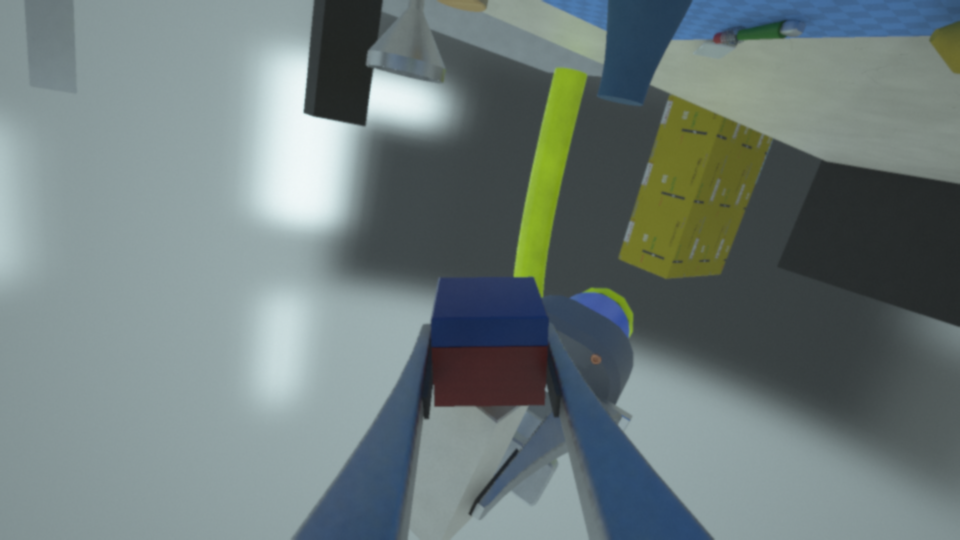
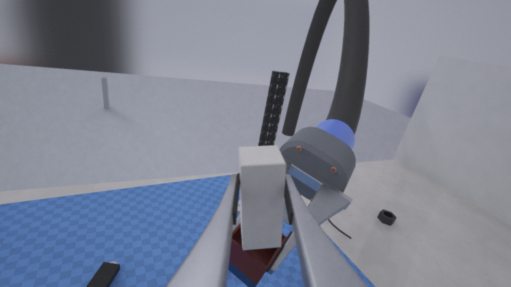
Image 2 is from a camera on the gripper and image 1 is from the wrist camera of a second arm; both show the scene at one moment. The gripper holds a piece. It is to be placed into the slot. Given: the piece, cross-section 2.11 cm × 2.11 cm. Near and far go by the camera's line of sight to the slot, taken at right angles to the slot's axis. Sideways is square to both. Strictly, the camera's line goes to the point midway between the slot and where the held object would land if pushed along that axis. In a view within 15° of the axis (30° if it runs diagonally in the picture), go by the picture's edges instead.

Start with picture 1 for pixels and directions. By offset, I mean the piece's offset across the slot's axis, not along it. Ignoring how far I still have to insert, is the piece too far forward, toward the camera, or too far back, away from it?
It's too far back.
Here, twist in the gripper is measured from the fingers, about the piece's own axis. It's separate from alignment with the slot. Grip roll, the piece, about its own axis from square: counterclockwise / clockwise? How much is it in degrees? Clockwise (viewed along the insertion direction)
6° counterclockwise
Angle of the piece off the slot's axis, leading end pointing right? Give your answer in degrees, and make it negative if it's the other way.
21
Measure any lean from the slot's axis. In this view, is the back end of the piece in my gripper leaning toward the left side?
Yes
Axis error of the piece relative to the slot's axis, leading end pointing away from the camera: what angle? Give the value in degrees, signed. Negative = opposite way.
-1
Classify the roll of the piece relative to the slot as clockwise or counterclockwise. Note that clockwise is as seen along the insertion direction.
counterclockwise
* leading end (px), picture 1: (487, 386)
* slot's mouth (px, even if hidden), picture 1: (487, 376)
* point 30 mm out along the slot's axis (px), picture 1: (487, 461)
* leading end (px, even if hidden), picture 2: (259, 235)
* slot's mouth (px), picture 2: (258, 237)
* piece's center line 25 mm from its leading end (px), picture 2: (260, 199)
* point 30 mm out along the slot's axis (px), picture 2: (277, 204)
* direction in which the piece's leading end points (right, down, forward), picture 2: [0.00, 0.92, 0.40]
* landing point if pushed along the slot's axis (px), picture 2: (256, 240)
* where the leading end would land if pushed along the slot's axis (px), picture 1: (488, 369)
